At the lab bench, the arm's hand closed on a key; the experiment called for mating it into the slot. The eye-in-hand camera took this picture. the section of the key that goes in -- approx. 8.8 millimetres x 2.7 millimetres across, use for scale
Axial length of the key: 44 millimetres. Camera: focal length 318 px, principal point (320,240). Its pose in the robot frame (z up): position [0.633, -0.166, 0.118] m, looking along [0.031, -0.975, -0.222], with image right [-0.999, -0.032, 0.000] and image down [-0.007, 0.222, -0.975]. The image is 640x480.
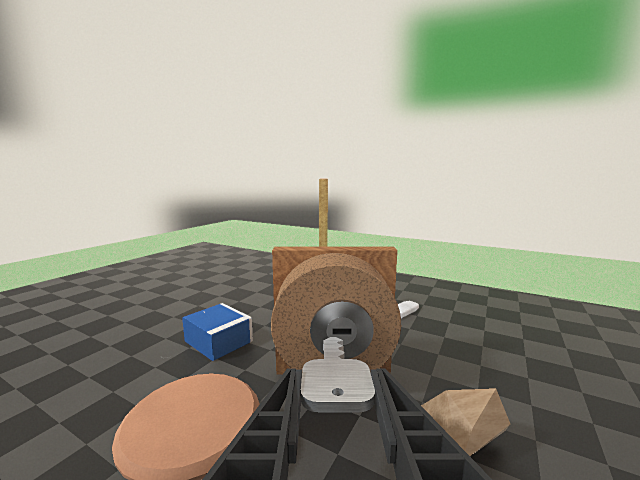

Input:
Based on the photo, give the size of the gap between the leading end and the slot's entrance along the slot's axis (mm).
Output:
9
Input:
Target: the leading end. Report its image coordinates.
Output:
(333,339)
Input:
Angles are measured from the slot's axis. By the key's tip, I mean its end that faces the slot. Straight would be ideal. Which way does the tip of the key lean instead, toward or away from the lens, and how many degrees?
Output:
Away from the lens, 3°
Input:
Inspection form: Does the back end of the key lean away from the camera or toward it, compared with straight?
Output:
The back end leans 3° toward the camera.
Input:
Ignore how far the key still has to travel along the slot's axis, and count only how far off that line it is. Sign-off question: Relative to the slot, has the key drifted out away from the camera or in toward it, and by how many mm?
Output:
In toward the camera, 1 mm
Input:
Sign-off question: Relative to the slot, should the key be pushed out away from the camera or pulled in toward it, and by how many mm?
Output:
Out away from the camera, 1 mm
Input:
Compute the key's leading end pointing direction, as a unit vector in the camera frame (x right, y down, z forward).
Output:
[0.00, -0.18, 0.98]
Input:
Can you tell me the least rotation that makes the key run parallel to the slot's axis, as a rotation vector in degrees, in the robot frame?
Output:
[-3, 0, 0]
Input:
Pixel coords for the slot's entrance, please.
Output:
(341,331)
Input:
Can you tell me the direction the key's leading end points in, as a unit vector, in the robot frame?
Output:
[0.03, -1.00, -0.04]
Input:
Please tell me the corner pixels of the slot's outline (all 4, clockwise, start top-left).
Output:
(332,328), (351,328), (351,334), (332,334)
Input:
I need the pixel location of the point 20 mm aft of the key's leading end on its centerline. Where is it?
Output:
(335,364)
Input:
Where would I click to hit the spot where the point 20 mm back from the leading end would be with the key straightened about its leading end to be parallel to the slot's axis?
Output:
(335,366)
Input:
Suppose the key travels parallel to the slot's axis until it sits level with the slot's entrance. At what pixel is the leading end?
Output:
(332,330)
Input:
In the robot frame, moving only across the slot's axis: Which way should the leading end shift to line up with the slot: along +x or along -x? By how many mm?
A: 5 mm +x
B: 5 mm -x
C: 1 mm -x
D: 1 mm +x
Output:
B
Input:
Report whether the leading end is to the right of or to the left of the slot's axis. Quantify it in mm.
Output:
4 mm left
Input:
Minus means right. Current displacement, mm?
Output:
4 mm
